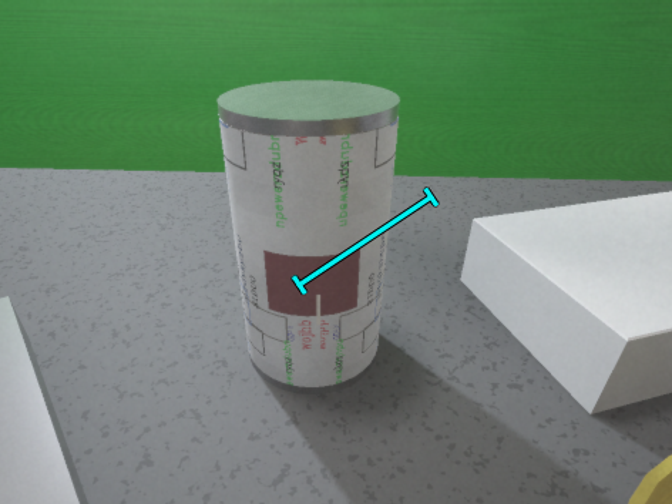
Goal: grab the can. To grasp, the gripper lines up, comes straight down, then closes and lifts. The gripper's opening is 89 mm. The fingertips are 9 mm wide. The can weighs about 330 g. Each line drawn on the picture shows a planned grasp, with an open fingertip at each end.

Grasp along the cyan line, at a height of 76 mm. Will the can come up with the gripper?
No
